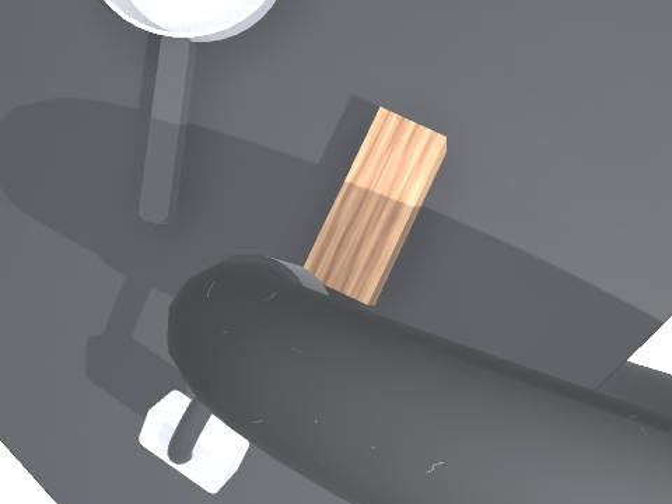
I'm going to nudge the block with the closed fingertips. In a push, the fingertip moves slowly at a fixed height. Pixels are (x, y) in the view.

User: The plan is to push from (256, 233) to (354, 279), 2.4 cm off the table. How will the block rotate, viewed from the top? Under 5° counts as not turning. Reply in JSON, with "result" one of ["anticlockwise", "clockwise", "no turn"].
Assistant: {"result": "anticlockwise"}
